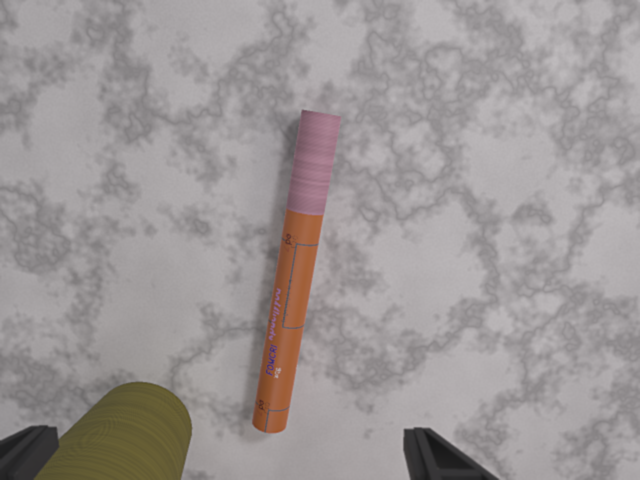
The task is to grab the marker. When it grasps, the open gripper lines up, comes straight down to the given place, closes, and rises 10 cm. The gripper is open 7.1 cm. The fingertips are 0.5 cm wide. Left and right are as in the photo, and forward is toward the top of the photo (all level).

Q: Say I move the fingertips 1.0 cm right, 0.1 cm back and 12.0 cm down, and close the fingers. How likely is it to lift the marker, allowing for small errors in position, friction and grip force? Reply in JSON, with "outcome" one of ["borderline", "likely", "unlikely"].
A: {"outcome": "borderline"}
